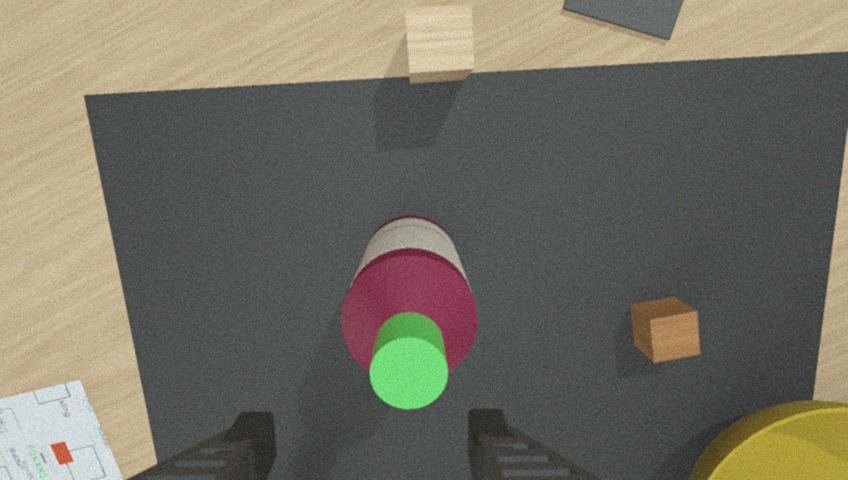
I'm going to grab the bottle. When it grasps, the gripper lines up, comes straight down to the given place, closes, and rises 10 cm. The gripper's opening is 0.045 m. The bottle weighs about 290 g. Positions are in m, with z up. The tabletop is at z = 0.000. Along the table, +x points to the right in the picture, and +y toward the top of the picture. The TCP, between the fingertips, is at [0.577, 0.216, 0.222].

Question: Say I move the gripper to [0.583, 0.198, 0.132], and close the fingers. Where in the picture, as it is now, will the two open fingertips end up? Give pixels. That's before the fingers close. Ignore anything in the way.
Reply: [353, 342] and [458, 341]

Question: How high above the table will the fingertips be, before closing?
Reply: 0.132 m

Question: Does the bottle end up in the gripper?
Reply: Yes.

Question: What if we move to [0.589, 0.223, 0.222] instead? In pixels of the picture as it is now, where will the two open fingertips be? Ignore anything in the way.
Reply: [325, 404] and [519, 401]

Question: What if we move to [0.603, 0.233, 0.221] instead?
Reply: [386, 363] and [580, 360]

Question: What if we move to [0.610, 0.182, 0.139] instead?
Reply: [416, 385] and [522, 384]

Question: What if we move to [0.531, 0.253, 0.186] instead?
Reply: [143, 245] and [299, 244]
